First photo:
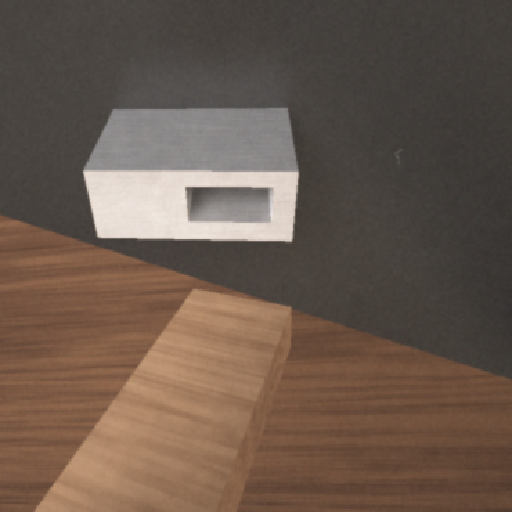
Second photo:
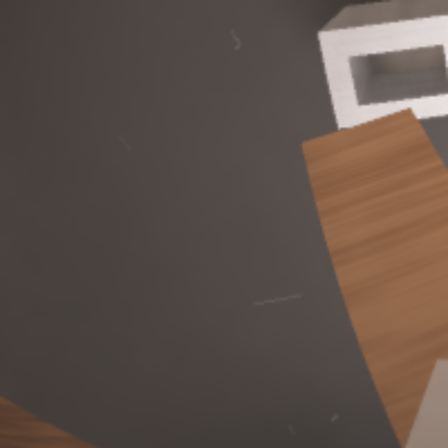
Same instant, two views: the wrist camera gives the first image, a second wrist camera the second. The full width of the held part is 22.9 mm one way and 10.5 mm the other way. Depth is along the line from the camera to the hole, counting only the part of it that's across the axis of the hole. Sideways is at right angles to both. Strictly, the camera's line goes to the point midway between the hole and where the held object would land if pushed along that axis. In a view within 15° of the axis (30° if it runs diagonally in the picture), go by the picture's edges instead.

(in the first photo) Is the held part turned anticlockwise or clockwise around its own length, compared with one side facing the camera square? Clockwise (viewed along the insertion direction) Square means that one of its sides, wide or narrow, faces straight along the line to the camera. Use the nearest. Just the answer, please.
anticlockwise
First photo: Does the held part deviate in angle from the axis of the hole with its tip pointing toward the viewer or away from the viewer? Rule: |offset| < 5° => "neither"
away
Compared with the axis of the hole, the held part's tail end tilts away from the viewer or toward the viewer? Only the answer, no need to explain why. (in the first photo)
toward
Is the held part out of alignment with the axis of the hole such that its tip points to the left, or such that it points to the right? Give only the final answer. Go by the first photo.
right
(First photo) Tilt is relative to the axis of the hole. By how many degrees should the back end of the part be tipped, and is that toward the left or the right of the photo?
17.7°, toward the right.
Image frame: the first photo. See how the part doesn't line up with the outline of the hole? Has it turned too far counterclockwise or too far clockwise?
counterclockwise
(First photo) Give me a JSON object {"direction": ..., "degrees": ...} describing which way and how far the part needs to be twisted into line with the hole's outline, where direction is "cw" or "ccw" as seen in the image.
{"direction": "cw", "degrees": 4.1}
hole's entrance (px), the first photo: (229, 205)
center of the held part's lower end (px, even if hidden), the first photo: (241, 315)
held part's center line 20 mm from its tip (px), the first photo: (210, 376)
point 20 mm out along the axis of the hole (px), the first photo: (227, 250)
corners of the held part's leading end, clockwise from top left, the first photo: (197, 290), (288, 307), (288, 341), (199, 322)
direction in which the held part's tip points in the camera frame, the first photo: [0.39, -0.35, 0.85]
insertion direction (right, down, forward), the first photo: [0.08, -0.57, 0.82]
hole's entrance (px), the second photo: (399, 75)
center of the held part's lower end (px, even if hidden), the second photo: (363, 145)
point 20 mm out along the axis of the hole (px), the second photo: (392, 99)
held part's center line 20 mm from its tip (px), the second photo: (388, 206)
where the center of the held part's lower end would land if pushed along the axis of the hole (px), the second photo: (386, 82)
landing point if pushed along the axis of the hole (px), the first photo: (242, 201)
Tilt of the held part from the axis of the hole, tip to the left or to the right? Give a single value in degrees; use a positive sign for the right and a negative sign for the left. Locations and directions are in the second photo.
-21.8
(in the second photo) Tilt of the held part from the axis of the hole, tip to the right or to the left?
left
